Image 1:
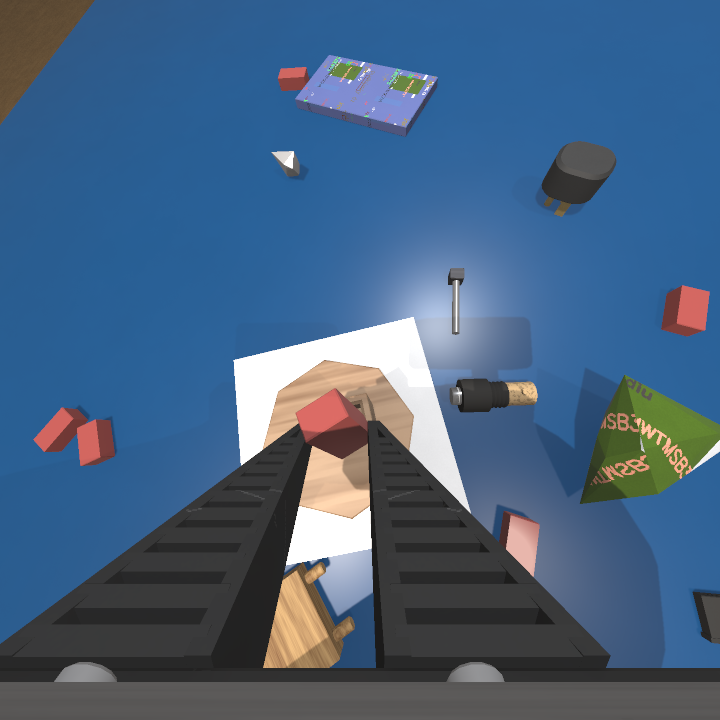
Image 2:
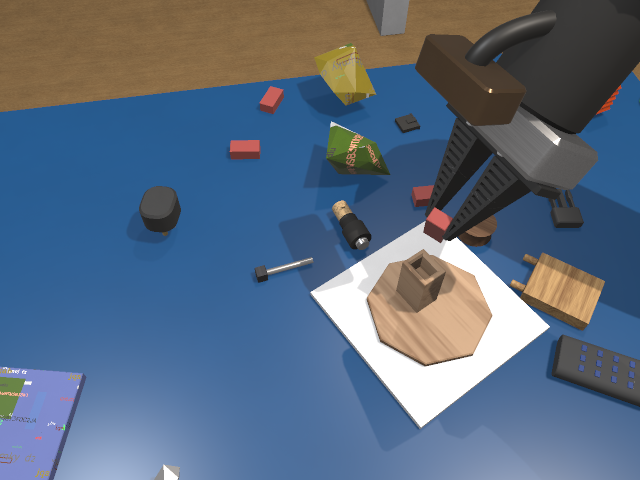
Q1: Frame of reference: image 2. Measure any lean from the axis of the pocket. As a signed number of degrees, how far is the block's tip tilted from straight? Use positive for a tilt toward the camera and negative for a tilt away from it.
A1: -18°
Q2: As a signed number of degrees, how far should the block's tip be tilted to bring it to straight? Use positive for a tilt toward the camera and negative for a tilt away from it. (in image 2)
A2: +18°
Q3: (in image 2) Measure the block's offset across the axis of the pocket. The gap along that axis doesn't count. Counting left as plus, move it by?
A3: 1 mm
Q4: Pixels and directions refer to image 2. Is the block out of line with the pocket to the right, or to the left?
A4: right
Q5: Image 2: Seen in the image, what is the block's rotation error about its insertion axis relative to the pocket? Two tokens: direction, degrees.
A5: anticlockwise 18
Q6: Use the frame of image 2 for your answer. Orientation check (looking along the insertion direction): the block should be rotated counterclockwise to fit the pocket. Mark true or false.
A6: False
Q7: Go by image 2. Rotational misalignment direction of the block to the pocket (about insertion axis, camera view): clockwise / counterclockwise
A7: counterclockwise
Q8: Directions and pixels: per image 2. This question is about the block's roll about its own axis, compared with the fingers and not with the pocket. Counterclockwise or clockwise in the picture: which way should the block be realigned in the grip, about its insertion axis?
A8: clockwise
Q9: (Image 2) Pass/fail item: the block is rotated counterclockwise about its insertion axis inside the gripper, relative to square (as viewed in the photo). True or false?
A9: True
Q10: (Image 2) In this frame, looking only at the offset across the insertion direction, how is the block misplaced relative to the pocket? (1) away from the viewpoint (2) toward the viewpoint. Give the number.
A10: 1
